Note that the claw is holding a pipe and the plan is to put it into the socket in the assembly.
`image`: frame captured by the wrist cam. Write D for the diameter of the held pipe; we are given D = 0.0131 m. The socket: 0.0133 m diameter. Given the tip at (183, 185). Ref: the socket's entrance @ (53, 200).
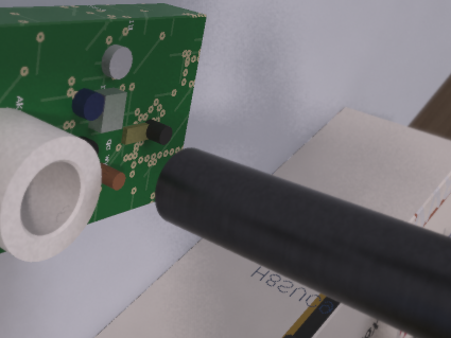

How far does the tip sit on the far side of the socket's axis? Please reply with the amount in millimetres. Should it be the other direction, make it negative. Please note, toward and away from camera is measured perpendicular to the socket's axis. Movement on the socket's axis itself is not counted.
10
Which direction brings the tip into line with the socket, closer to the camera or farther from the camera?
Closer
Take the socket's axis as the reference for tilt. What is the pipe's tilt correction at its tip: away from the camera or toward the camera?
The tip needs 8.0° toward the camera.
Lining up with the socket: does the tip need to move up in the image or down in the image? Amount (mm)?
Down, 12 mm
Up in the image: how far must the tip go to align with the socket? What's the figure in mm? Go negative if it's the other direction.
-12
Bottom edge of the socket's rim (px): (35, 235)
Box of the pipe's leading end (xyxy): [154, 147, 210, 222]
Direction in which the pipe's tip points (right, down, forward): [-0.66, -0.27, 0.70]
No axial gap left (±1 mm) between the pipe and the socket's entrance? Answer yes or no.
No
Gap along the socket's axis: 15 mm
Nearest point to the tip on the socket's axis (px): (120, 236)
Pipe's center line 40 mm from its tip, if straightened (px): (418, 293)
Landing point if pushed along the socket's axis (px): (116, 155)
